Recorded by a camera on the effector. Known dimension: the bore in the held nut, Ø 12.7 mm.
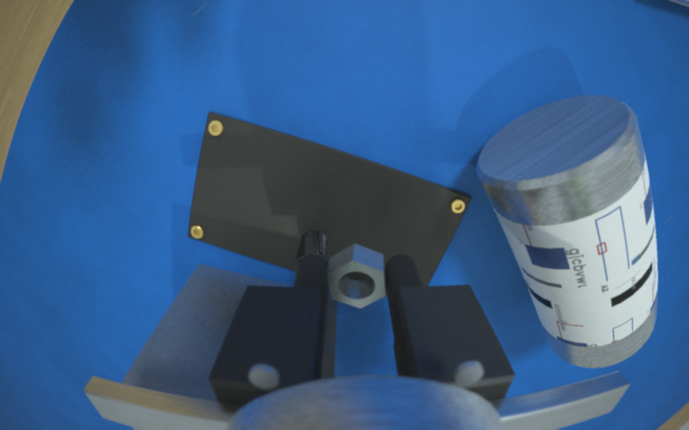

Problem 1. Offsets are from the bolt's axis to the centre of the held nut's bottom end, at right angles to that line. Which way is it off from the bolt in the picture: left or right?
Right
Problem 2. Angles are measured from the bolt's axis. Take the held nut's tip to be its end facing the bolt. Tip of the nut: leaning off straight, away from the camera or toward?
Toward
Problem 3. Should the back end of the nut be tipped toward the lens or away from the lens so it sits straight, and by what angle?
Toward the lens, 7°
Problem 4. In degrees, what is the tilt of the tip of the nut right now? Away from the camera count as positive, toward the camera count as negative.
-7°
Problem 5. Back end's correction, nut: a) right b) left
a
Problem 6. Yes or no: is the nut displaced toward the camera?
Yes
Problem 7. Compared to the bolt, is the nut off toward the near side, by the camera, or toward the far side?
Toward the near side, 5 mm.
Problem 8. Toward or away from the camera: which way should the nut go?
Away from the camera
